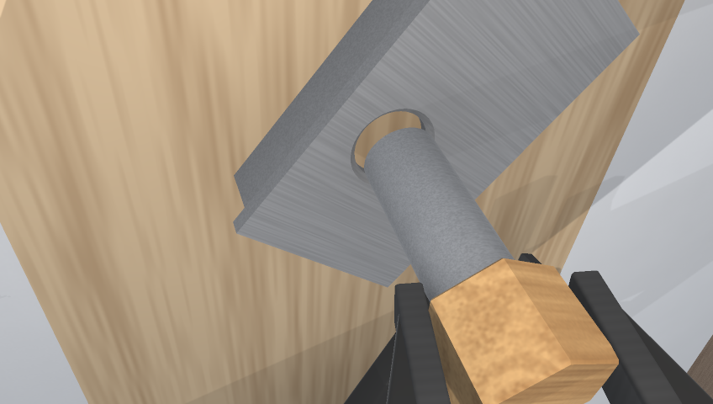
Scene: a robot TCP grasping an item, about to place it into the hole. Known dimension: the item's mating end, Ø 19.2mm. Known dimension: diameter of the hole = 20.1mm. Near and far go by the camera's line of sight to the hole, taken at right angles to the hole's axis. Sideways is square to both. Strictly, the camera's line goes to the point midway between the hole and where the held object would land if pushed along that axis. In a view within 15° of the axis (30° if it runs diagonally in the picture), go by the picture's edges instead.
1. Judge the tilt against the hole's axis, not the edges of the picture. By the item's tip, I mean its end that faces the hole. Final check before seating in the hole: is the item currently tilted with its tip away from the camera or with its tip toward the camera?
It is tilted with its tip 3° toward the camera.

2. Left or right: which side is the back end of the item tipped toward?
Left
